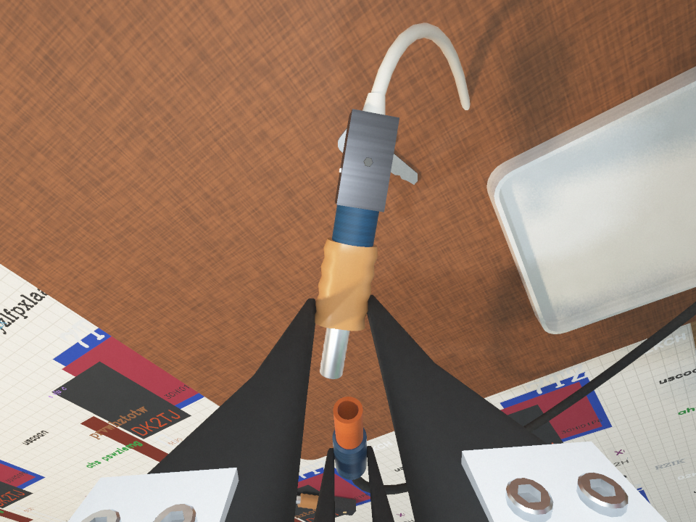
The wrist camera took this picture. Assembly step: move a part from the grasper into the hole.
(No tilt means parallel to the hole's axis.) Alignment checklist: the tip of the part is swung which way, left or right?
left
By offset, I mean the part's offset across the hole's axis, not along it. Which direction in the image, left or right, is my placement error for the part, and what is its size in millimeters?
Left, 5.2 mm
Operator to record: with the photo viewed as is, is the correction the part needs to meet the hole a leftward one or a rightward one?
Rightward
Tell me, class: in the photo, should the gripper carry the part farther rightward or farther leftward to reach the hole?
It should carry it farther rightward.
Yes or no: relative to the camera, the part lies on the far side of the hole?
No
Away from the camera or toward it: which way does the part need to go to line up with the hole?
away
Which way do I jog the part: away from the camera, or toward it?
away
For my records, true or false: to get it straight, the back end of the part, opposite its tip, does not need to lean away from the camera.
True
